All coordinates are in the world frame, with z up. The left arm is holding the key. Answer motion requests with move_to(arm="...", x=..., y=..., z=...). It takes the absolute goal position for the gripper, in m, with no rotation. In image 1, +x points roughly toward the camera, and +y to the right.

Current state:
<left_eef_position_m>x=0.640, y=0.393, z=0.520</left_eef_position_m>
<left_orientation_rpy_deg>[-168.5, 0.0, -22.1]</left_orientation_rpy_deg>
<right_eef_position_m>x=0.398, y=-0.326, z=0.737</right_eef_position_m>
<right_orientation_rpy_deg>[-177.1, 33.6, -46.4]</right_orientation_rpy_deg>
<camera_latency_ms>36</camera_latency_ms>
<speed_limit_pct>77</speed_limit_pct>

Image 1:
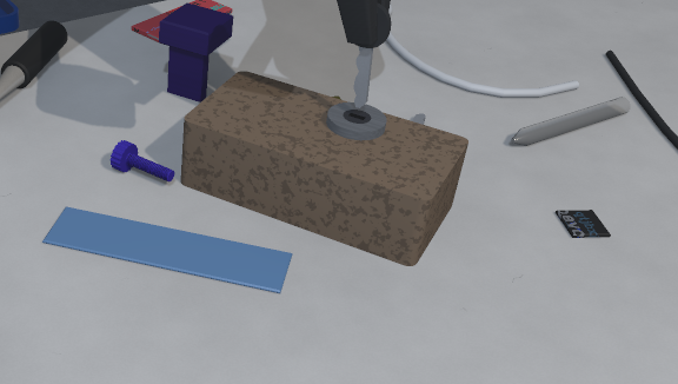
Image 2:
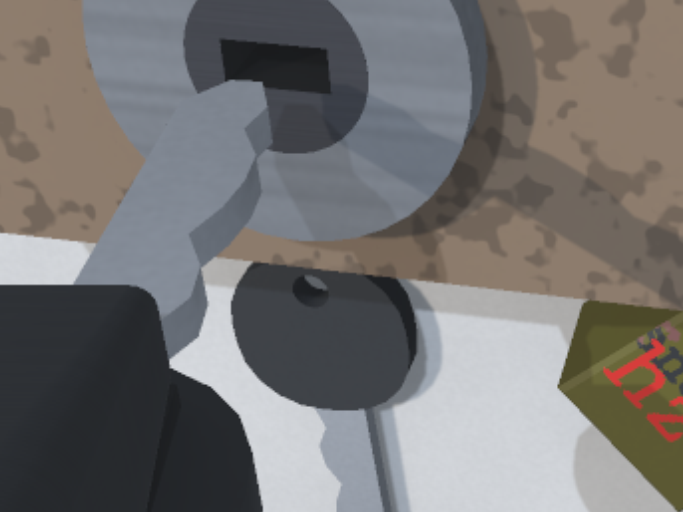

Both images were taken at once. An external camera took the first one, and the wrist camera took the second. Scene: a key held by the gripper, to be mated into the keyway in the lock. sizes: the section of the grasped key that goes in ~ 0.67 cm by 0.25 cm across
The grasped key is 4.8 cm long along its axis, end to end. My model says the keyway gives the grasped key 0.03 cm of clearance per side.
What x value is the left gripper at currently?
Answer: 0.640 m

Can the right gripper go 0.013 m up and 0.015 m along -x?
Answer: move_to(arm="right", x=0.383, y=-0.326, z=0.750)

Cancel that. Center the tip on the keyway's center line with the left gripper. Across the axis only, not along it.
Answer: move_to(arm="left", x=0.640, y=0.393, z=0.520)
